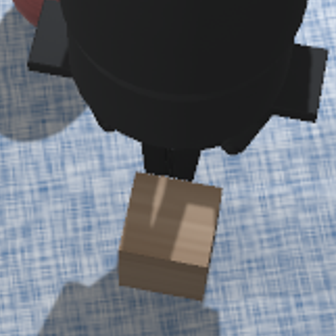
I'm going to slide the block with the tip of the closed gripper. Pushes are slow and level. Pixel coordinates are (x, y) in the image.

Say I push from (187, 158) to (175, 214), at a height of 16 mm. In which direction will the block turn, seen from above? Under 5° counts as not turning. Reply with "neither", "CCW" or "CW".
neither
